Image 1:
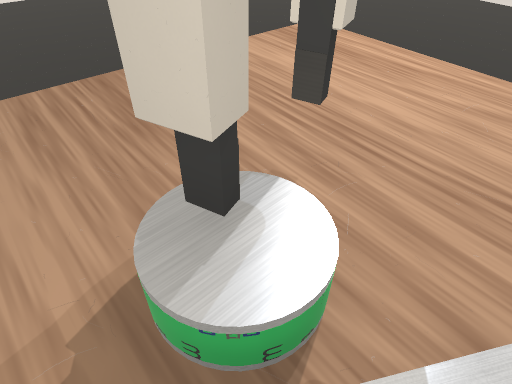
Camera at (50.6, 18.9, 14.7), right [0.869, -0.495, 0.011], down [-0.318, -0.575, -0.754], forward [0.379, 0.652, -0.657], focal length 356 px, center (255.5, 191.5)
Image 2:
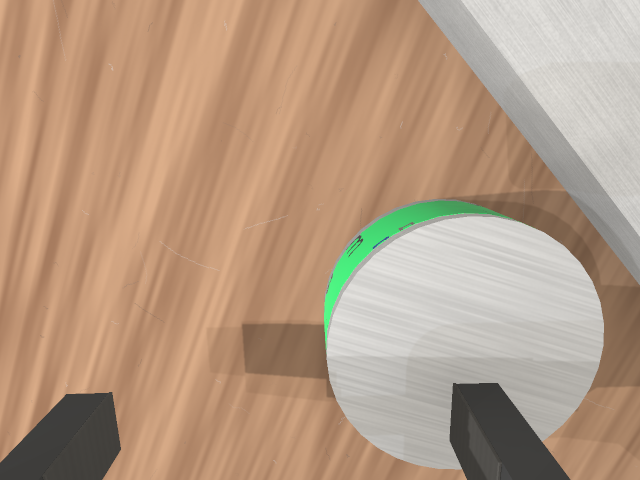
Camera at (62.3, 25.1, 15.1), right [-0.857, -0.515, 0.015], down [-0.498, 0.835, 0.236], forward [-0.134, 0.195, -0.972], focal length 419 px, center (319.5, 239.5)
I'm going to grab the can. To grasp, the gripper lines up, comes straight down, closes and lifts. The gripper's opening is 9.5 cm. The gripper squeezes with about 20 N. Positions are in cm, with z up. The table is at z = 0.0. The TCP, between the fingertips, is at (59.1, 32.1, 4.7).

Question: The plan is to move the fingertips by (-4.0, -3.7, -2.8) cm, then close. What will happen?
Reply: It's held firmly, and lifts cleanly.

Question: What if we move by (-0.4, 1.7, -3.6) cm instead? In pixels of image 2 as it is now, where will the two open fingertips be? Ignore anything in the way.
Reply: (151, 395) and (403, 389)

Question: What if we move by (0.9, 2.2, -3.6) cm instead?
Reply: (113, 392) and (366, 385)

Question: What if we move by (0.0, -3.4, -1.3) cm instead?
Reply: (185, 305) and (502, 298)
